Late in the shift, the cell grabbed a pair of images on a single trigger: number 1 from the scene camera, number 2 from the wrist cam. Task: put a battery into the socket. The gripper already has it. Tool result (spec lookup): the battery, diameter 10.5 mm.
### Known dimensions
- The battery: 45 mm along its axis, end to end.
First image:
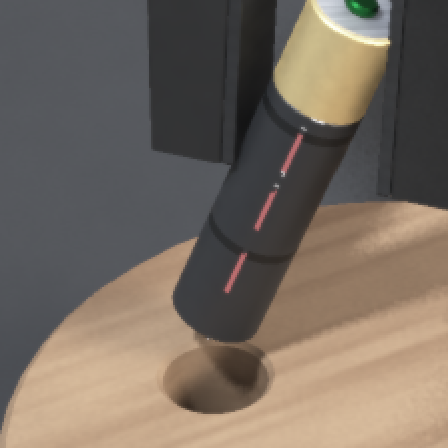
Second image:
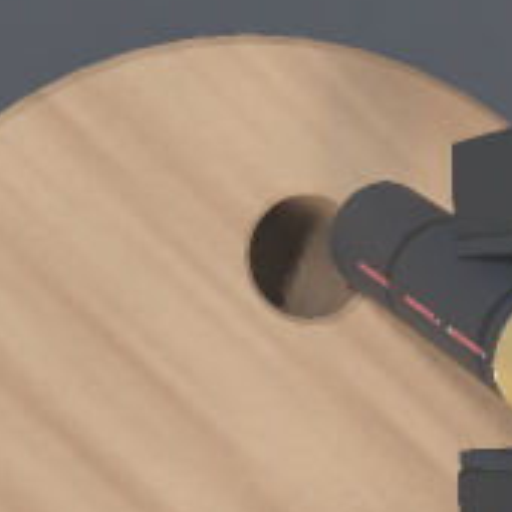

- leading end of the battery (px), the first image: (215,312)
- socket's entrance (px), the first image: (215,374)
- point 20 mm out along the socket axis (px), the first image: (209,234)
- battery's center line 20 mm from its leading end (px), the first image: (277,180)
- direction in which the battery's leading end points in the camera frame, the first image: [-0.39, 0.69, 0.61]
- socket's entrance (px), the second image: (311,255)
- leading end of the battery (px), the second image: (378,234)
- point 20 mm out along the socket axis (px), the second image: (382,242)
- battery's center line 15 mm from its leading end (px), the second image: (451,284)
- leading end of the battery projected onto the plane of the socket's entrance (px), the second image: (362,237)
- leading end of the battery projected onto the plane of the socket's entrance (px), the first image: (216,343)
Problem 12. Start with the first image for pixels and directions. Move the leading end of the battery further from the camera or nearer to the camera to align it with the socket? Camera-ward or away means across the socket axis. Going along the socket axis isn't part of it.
nearer
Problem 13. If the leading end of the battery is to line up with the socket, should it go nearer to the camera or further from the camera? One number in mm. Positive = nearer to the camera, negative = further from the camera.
5.4
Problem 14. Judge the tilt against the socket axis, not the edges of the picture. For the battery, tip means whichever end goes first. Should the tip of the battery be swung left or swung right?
It should be swung right.
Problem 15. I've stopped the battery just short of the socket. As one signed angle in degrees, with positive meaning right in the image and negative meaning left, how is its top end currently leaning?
22°
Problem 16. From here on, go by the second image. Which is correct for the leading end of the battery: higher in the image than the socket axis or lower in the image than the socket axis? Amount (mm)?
higher, 0.8 mm
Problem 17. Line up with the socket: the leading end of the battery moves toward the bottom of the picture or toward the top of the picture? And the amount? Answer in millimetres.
down, 0.8 mm
